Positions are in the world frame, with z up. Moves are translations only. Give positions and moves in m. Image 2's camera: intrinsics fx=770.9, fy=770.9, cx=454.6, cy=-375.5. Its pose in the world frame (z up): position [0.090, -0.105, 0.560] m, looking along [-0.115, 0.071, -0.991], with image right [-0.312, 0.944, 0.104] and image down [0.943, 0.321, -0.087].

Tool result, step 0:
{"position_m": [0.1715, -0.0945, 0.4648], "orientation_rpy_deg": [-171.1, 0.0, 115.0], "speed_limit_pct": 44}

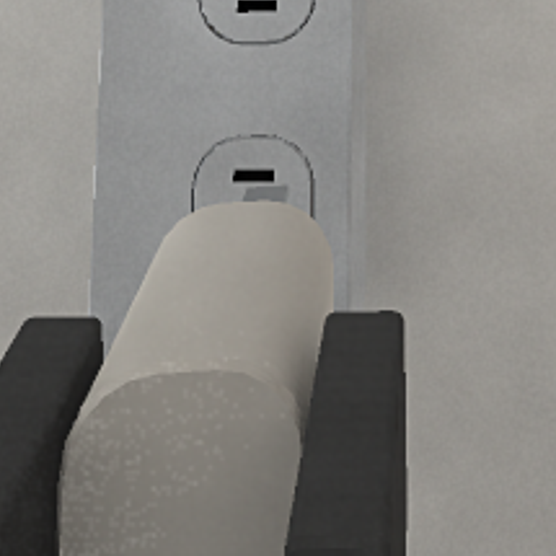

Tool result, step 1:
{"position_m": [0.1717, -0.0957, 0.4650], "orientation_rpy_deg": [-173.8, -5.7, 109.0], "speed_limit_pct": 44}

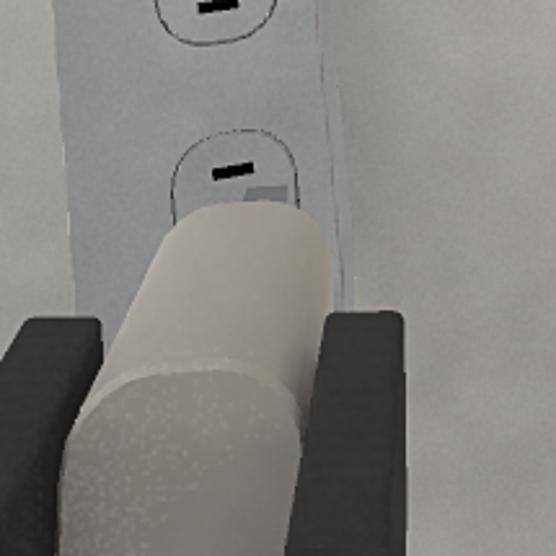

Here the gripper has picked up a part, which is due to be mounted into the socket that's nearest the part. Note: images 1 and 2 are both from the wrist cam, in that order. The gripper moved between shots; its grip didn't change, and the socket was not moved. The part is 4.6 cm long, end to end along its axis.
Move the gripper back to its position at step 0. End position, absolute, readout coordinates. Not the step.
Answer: [0.1715, -0.0945, 0.4648]
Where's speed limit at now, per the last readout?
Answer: 44%
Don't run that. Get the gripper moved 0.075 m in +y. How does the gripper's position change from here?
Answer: [0.0000, 0.0750, 0.0000]
